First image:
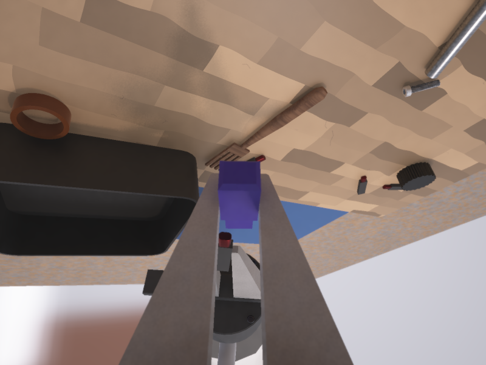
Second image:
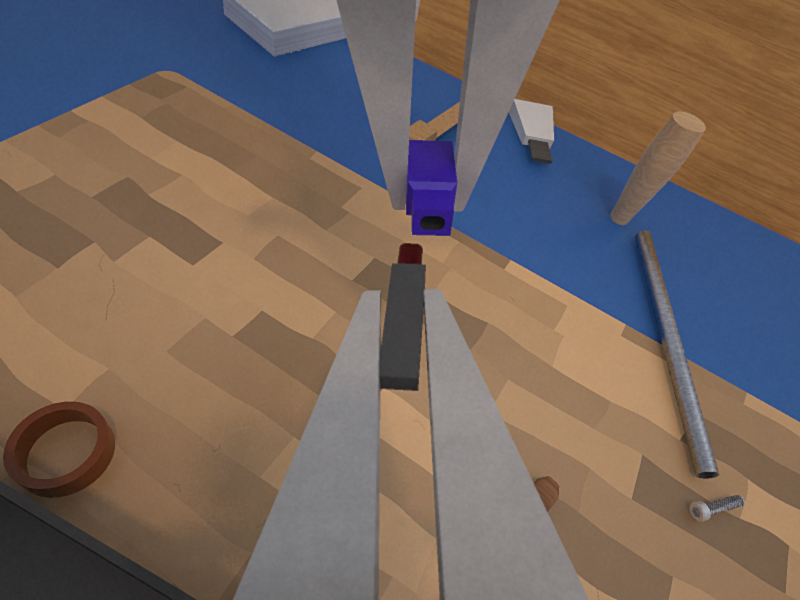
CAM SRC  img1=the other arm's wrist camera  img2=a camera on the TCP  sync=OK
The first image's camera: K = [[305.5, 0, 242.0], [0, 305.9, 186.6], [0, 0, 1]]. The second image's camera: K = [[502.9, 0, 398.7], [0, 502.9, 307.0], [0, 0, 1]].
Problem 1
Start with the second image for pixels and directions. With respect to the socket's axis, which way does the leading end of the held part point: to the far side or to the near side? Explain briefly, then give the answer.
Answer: If it were straight, the held part would be seen about 43° from end-on
It's seen about 41° from end-on
Its rear end leans 43 - 41 = 2° to the near side, so its leading end points to the far side
Final answer: Far side

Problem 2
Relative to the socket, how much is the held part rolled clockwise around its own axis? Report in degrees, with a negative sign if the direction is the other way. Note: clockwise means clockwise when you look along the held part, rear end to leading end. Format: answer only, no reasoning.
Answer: -3

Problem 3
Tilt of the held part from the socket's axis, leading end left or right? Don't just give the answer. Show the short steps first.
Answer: Leading end at (411, 249)
30 mm back along its center line: (401, 343)
If it were straight, that would be at (413, 345)
The difference has a component of 11.0 px left
At about 4.71 px/mm, that's 11.0 / 4.71 = 2.3 mm
Its rear end leans asin(2.3 / 30) = 4° that way, so its leading end points right
Final answer: Right
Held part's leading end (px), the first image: (225, 236)
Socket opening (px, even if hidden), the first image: (239, 218)
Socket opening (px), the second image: (432, 223)
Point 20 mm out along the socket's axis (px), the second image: (435, 276)
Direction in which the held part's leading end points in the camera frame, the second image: [0.08, -0.74, 0.67]
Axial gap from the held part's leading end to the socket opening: 12.9 mm
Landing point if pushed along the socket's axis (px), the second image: (410, 216)
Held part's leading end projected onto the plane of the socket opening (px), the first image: (224, 223)
